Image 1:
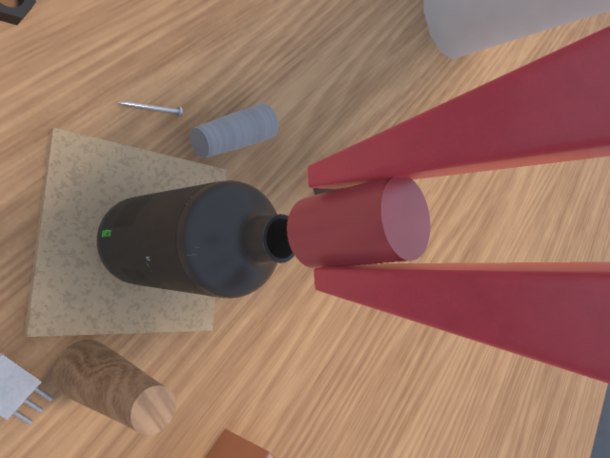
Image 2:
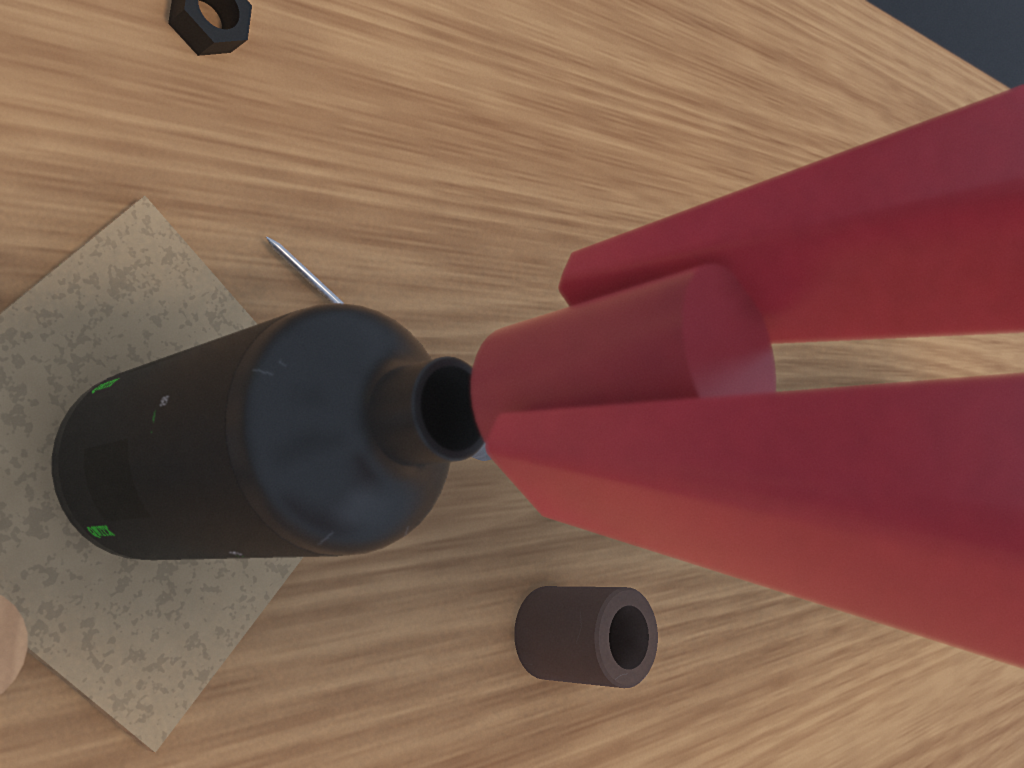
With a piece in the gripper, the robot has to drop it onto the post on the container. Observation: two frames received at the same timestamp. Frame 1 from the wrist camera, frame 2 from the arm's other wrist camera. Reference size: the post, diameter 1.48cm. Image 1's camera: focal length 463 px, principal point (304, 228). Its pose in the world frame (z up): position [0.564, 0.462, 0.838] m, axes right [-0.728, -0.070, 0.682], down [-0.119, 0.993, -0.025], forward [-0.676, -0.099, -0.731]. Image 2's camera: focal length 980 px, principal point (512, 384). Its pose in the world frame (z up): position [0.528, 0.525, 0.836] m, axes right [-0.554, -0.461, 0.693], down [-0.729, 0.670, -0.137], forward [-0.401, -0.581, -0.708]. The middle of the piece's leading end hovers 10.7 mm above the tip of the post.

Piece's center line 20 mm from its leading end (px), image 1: (368, 223)
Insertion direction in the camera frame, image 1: [-0.68, 0.02, 0.73]
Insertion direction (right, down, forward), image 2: [-0.69, 0.14, 0.71]
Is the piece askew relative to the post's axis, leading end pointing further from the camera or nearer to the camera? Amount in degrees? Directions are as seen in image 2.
5° nearer
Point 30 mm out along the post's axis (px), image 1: (359, 237)
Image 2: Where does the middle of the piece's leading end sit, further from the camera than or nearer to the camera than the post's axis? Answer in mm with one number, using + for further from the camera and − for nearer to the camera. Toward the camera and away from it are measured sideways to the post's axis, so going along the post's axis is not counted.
3
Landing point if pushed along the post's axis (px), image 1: (288, 233)
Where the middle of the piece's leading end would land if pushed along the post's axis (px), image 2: (470, 411)
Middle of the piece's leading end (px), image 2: (523, 401)
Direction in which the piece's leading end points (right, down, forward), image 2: [-0.74, 0.19, 0.64]
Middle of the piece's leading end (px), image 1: (313, 232)
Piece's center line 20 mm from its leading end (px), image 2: (647, 372)
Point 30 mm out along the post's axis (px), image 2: (619, 377)
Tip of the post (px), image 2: (454, 408)
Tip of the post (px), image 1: (282, 238)
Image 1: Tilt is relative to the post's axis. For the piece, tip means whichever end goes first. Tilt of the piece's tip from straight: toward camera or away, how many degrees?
Toward, 2°
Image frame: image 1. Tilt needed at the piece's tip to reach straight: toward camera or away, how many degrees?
Away, 2°
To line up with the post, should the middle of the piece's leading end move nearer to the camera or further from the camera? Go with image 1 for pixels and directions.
Nearer
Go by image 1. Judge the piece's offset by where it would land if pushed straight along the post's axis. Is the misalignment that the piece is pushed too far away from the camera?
Yes
